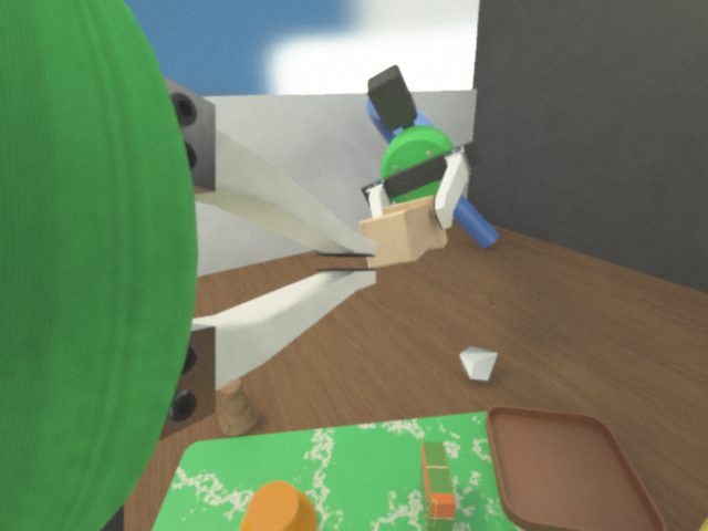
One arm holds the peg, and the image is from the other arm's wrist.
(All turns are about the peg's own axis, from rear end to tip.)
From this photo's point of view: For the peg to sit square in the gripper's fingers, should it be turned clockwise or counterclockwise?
counterclockwise

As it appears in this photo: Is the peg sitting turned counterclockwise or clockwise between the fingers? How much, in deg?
clockwise, 7.0°

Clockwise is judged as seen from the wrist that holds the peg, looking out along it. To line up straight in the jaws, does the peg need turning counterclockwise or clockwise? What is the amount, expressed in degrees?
clockwise, 7.0°
